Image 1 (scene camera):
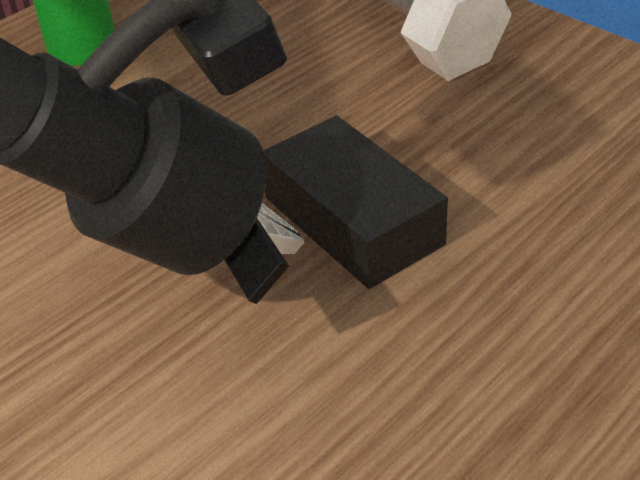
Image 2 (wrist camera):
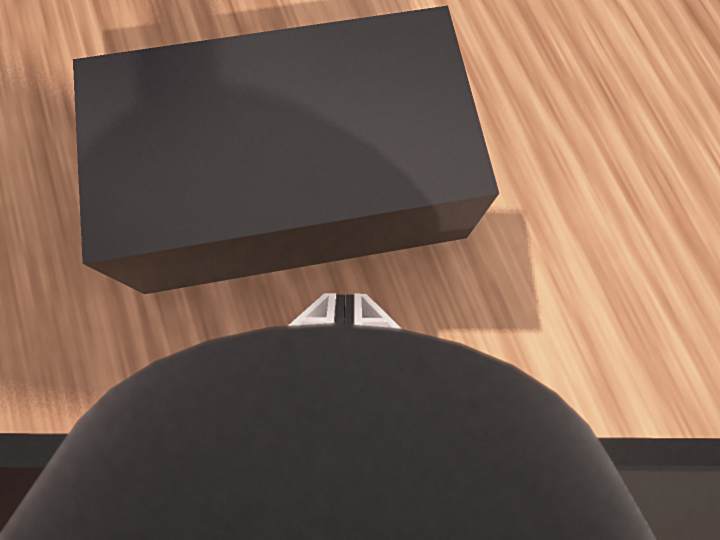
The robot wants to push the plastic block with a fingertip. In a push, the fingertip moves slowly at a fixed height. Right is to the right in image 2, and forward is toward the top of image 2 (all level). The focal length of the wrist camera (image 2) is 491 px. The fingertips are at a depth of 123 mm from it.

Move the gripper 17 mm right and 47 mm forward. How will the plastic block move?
It slides, and turns counterclockwise by about 30° (seen from above).
